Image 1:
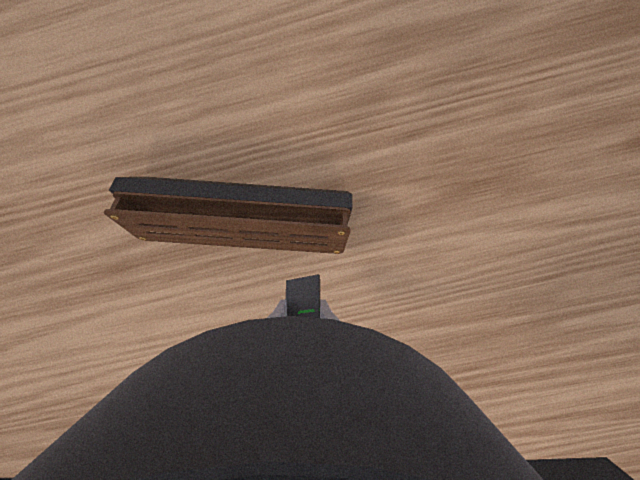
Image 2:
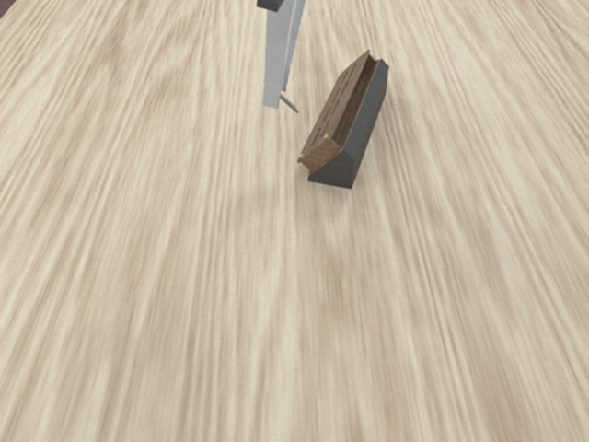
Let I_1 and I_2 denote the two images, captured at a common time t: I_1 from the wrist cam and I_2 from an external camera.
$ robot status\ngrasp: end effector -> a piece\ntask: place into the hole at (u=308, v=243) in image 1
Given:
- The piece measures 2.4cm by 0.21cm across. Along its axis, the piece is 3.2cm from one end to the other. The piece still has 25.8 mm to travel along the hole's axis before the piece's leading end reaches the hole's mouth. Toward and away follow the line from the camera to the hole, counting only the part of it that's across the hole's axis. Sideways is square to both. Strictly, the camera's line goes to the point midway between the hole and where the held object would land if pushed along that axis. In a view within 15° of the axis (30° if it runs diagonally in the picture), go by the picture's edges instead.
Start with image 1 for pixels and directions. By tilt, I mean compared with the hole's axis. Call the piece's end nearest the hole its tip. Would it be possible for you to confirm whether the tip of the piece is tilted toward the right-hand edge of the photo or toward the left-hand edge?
It is tilted toward the left-hand edge.

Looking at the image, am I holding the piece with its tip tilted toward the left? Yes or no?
Yes

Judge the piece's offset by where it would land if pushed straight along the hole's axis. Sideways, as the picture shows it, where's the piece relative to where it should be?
Too far left

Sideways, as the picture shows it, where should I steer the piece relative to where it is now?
Further right

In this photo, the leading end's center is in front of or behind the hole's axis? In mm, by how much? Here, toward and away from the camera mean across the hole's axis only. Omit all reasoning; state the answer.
3.9 mm in front

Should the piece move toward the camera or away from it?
away

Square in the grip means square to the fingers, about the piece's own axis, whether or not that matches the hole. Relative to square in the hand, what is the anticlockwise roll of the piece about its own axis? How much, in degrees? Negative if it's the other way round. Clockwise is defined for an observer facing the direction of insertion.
31

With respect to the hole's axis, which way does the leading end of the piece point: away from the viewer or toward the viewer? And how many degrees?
0°

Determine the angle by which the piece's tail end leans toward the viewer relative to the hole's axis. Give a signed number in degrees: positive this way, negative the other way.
0

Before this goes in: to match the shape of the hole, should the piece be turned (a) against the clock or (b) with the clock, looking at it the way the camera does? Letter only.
b

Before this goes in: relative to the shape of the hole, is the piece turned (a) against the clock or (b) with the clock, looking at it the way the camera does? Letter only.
a
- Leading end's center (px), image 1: (302, 277)
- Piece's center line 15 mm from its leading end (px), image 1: (302, 301)
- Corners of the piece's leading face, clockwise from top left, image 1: (286, 280), (318, 273), (320, 274), (288, 280)
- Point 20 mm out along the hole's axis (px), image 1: (306, 271)
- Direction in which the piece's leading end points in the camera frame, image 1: [-0.01, -0.89, 0.45]
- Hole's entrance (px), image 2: (315, 136)
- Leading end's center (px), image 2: (296, 109)
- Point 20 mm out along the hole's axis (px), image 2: (297, 119)
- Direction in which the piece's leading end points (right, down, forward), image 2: [0.74, 0.59, 0.33]
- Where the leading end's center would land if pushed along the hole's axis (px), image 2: (319, 132)
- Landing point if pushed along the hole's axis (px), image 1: (305, 241)
